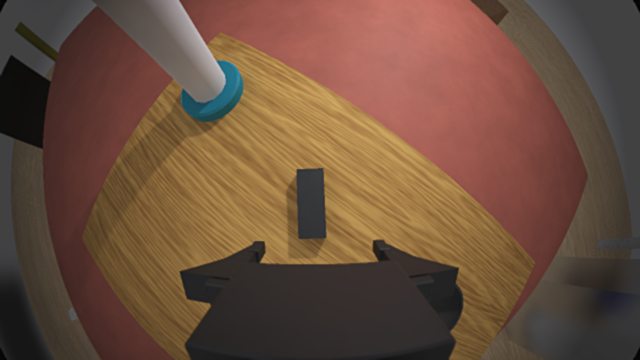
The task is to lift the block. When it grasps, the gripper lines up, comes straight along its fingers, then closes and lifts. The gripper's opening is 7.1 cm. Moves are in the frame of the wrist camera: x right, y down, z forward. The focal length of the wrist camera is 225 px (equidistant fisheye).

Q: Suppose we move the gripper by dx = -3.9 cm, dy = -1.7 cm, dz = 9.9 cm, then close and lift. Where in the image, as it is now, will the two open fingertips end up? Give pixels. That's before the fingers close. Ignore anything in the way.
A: (252, 204) and (316, 204)

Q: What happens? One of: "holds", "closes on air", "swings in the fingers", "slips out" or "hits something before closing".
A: hits something before closing

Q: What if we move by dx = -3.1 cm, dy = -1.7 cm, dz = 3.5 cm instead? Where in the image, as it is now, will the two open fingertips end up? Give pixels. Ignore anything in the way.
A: (238, 212) and (324, 213)

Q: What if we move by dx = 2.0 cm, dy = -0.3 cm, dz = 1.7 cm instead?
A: (297, 237) and (393, 234)
